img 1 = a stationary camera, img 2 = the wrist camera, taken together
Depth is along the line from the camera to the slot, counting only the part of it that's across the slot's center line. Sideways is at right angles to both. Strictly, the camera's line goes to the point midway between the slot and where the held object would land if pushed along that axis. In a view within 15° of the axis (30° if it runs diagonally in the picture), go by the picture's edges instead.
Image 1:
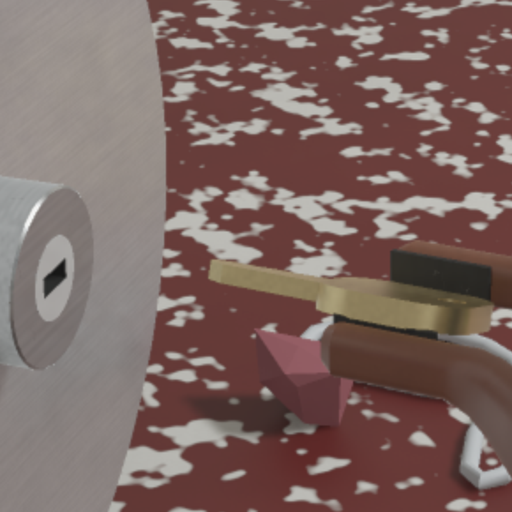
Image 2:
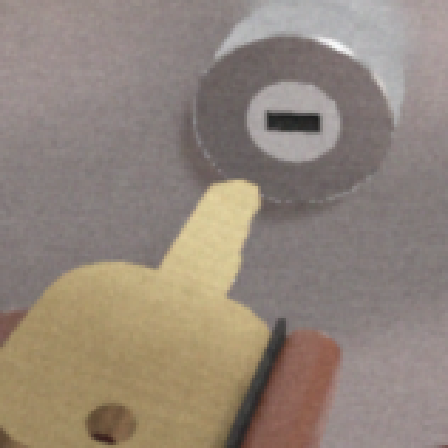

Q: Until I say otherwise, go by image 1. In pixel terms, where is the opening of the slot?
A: (54, 278)
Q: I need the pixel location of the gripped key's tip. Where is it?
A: (212, 269)
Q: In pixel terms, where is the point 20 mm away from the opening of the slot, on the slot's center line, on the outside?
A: (176, 298)
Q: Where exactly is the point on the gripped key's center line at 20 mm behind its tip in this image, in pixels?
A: (340, 293)
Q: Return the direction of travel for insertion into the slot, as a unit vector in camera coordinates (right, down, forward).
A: [-0.90, -0.15, 0.42]
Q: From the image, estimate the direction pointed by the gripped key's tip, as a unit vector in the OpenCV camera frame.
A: [-0.87, -0.17, 0.46]
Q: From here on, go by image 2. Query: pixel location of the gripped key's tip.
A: (245, 192)
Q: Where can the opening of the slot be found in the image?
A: (293, 122)
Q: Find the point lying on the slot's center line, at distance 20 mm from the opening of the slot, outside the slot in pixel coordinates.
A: (257, 202)
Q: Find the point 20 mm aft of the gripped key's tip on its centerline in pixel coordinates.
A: (179, 307)
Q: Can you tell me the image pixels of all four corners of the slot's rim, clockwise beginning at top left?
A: (265, 110), (321, 113), (321, 134), (265, 130)
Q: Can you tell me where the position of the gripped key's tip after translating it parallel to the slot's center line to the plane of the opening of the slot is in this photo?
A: (294, 87)
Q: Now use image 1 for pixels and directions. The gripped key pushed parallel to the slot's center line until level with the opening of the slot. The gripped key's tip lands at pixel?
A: (52, 244)
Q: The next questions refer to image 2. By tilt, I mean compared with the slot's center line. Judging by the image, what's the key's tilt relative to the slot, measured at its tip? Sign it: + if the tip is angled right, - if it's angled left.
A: 2.7°
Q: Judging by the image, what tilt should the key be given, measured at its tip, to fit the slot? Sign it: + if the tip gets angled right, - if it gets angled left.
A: -2.7°
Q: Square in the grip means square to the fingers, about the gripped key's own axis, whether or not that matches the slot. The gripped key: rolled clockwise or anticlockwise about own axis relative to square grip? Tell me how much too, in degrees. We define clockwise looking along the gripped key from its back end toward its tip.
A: 22.3 degrees clockwise
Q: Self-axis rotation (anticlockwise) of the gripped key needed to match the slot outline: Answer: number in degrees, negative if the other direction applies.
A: 22.3
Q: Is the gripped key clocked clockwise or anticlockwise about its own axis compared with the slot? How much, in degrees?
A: 22.3 degrees clockwise
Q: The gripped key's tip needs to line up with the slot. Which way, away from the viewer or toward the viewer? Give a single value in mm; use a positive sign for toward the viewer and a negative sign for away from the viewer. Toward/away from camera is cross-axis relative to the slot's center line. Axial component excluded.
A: -5.3
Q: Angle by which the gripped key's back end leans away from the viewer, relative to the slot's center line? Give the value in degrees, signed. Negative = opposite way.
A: 1.4
